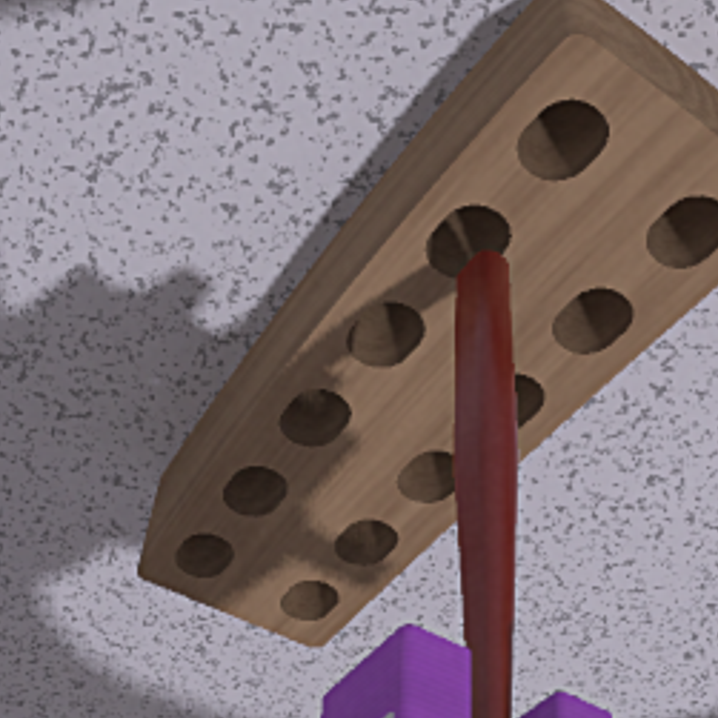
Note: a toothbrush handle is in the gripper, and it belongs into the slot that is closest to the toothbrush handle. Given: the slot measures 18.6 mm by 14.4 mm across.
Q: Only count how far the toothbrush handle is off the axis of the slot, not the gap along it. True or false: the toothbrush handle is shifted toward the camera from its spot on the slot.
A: False
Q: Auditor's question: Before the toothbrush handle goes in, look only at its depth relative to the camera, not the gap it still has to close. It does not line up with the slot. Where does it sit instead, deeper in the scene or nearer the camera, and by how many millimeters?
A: Deeper in the scene, 2.6 mm
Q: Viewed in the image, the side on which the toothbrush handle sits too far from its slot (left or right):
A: Right
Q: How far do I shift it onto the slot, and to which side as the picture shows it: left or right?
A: 2.7 mm to the left
